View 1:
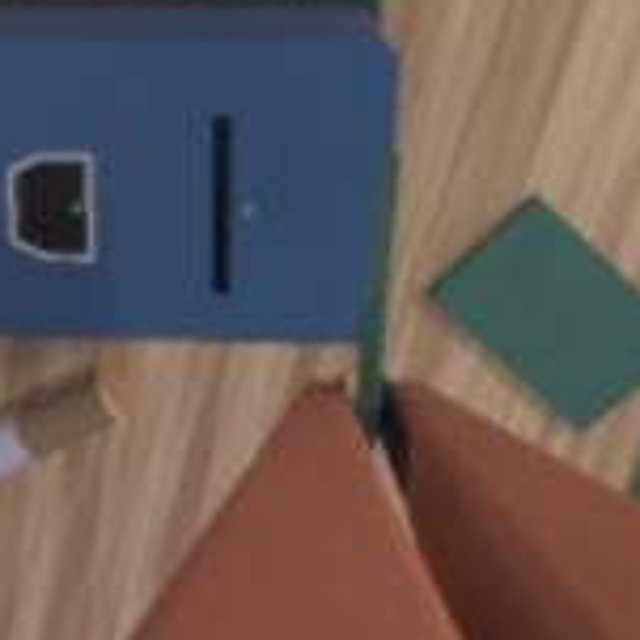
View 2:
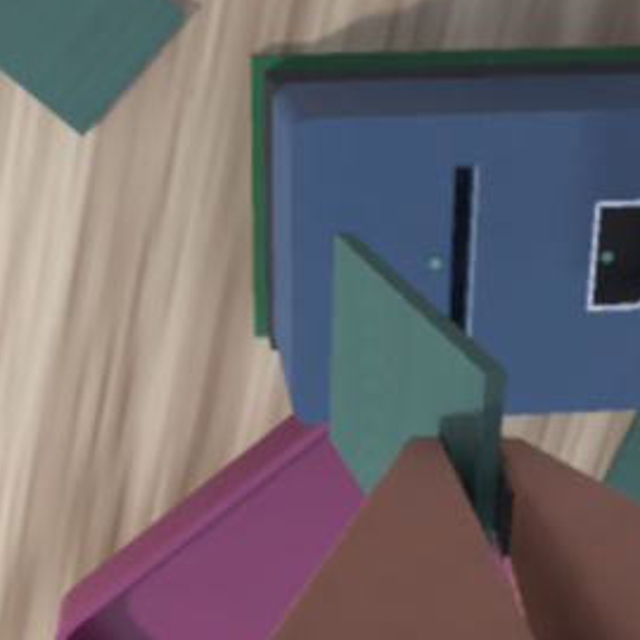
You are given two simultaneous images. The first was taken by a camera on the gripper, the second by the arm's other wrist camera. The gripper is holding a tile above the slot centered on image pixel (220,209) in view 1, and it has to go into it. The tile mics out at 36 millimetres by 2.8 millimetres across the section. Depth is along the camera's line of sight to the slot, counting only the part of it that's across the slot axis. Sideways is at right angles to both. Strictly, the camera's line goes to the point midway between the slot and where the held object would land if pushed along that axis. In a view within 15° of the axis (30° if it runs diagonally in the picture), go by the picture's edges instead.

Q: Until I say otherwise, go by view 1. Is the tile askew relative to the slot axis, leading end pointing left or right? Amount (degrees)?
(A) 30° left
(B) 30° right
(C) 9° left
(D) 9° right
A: D
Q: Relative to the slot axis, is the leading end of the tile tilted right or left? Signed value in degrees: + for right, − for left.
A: +9
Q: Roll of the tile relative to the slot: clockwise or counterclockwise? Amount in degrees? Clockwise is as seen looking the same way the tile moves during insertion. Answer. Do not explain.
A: 1° clockwise
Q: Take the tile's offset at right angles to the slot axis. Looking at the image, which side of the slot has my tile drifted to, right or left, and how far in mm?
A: Right, 27.6 mm
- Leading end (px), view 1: [384, 256]
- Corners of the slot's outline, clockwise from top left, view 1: [212, 117], [230, 117], [229, 296], [211, 296]
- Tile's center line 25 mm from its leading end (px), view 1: [376, 321]
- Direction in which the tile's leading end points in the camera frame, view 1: [0.24, -0.31, 0.92]
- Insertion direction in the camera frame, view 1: [0.08, -0.31, 0.95]
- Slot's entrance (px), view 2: [462, 261]
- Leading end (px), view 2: [339, 337]
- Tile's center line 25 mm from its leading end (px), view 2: [393, 401]
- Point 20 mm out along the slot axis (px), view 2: [491, 299]
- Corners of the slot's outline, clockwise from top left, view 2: [457, 168], [475, 167], [466, 350], [449, 351]
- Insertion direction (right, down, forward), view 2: [-0.07, -0.30, 0.95]
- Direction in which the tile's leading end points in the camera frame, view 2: [-0.23, -0.28, 0.93]
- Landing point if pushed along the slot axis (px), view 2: [317, 278]
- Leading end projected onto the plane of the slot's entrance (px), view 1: [366, 200]
